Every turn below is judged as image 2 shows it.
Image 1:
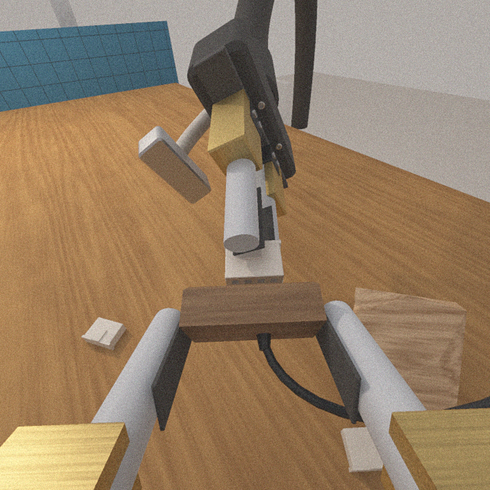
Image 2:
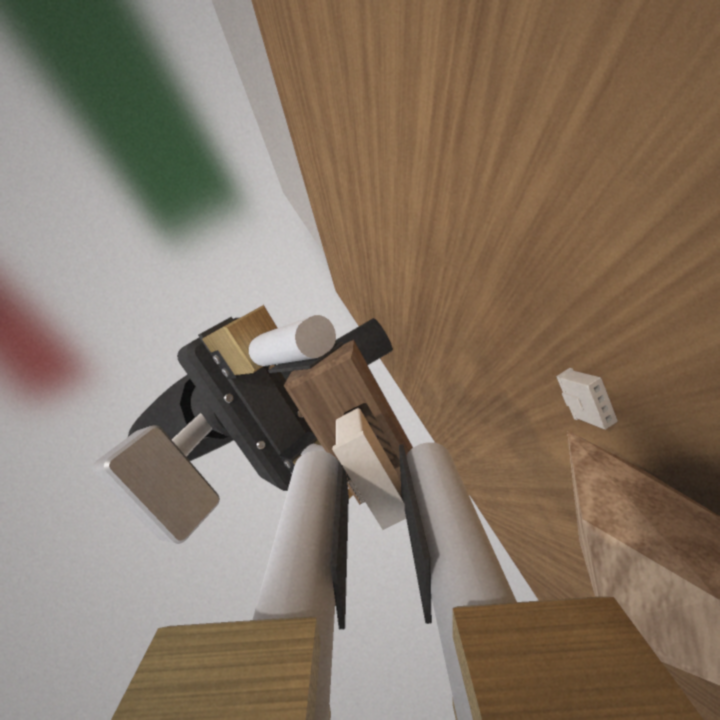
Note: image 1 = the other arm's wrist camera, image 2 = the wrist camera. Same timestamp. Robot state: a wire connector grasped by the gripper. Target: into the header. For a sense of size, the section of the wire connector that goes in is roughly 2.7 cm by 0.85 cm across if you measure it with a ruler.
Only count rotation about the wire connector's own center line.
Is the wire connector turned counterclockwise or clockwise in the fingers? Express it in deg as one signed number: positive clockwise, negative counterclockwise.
-24

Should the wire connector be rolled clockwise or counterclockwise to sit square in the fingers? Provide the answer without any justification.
clockwise
